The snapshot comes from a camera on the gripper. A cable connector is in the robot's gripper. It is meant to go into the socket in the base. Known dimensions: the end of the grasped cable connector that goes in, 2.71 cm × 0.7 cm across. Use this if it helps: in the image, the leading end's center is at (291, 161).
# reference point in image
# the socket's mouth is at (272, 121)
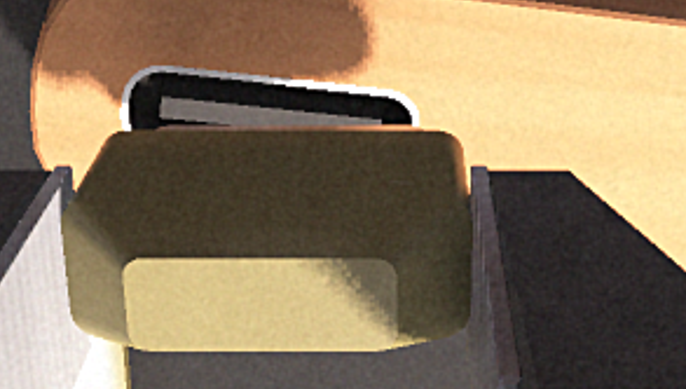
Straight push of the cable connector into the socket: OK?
Not yet. Swing the cable connector's back end 8 degrees right, pivoting on its leading end. Roll it 9 degrees clockwise, as seen from its back end. Shift the cable connector 1.0 mm left. Then push it straight in.
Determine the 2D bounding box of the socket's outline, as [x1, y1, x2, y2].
[128, 72, 411, 168]
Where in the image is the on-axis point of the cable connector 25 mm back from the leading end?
(266, 281)
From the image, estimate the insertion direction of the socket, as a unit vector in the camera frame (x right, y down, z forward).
[-0.14, -0.42, 0.90]
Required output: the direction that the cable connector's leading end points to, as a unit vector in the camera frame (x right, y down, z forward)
[0.00, -0.41, 0.91]
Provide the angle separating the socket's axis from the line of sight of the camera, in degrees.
20 degrees
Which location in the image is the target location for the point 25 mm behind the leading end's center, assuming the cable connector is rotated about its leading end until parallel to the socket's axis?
(315, 284)
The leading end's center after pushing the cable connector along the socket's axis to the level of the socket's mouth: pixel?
(283, 123)
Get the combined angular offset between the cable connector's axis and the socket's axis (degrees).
8 degrees
